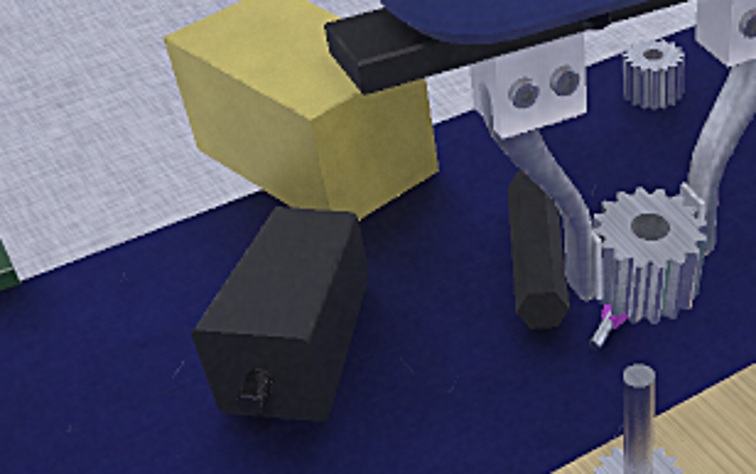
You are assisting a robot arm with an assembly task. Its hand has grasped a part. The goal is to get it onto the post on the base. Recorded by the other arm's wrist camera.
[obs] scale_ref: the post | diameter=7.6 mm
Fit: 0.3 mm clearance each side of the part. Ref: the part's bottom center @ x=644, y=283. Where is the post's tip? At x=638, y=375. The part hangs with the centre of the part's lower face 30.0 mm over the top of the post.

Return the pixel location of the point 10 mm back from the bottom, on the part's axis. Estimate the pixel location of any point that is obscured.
x=647, y=250

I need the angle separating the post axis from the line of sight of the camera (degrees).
45.2

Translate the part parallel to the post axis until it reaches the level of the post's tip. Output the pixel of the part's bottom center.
x=643, y=380

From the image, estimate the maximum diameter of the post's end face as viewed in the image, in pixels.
32

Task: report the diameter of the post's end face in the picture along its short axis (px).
22

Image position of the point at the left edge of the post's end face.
x=622, y=375

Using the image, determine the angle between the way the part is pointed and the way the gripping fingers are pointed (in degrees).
6.9

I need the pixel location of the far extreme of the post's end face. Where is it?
x=639, y=364

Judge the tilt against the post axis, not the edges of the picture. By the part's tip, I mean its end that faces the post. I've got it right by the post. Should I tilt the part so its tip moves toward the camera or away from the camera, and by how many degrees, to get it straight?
Tip toward the camera, 5.8°

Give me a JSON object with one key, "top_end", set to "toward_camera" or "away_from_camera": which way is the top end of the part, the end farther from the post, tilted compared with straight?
{"top_end": "toward_camera"}

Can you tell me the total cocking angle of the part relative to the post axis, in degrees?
6.9
